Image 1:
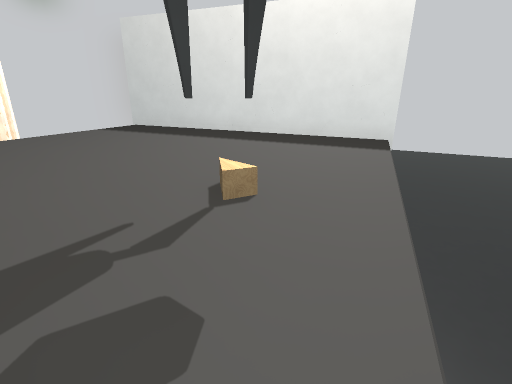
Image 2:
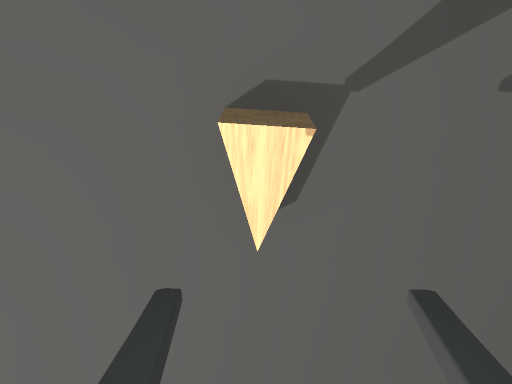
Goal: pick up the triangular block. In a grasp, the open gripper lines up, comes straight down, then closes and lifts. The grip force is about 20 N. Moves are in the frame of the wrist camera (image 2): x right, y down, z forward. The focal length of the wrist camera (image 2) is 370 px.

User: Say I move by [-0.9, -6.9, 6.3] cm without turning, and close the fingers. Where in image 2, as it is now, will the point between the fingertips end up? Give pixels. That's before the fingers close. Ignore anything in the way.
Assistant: [260, 102]

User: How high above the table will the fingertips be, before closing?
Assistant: 1.7 cm

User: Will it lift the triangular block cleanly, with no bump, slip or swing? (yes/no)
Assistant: no

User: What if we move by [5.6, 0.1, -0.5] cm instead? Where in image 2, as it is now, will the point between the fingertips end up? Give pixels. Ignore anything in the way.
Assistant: [506, 305]

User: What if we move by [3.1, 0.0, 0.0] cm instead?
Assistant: [406, 295]

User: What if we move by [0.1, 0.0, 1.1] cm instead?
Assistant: [293, 285]

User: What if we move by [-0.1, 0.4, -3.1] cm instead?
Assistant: [304, 360]
